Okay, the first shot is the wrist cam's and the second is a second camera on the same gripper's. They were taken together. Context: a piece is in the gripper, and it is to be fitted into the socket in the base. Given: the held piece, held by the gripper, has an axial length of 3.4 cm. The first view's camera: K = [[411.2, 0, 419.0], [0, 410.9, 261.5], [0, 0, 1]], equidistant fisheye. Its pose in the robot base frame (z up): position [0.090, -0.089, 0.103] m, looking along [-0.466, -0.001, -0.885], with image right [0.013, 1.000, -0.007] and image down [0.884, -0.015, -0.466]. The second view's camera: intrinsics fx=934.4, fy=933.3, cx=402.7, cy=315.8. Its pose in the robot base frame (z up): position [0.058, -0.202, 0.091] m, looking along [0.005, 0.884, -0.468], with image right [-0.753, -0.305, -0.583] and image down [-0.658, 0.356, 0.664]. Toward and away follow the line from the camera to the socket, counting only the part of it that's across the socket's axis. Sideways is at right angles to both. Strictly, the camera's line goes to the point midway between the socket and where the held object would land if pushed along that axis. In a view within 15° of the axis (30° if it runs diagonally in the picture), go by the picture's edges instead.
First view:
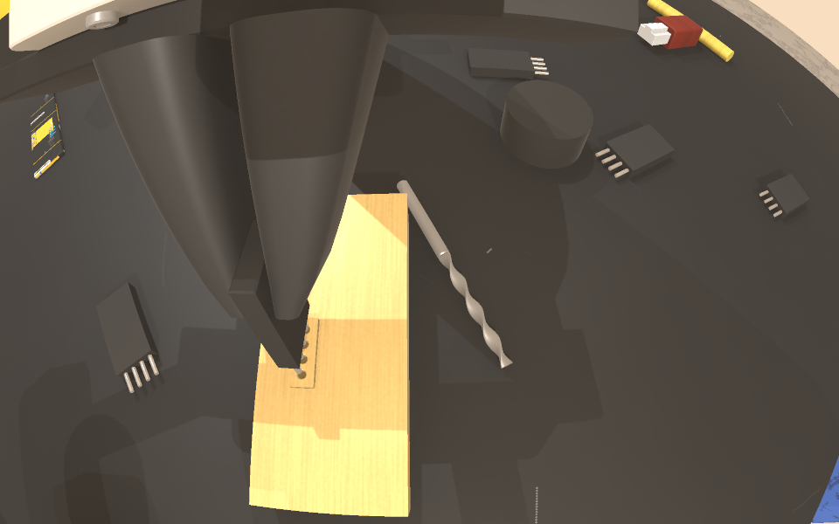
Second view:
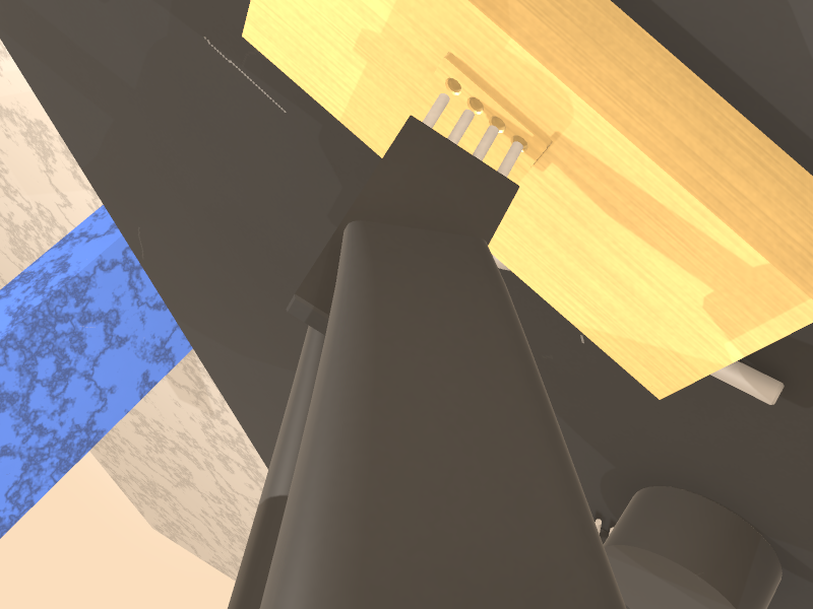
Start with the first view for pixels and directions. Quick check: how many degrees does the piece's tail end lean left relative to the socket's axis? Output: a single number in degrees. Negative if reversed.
0

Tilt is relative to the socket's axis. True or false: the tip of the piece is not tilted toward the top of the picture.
True

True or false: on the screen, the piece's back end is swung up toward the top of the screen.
True

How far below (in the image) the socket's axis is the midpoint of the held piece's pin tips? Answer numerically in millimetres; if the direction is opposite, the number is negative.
-0.1

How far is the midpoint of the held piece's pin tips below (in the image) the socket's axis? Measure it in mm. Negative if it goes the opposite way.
-0.1
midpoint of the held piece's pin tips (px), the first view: (302, 349)
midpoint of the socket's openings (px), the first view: (303, 351)
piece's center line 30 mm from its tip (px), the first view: (259, 266)
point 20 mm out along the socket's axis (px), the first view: (274, 321)
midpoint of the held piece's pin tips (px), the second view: (481, 121)
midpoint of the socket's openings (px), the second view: (486, 115)
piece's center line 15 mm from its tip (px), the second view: (427, 212)
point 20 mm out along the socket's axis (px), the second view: (388, 217)
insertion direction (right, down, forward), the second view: [0.58, -0.66, 0.47]
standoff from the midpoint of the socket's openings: 1.2 mm
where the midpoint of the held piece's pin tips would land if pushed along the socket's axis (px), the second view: (486, 116)
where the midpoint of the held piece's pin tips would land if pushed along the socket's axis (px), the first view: (303, 351)
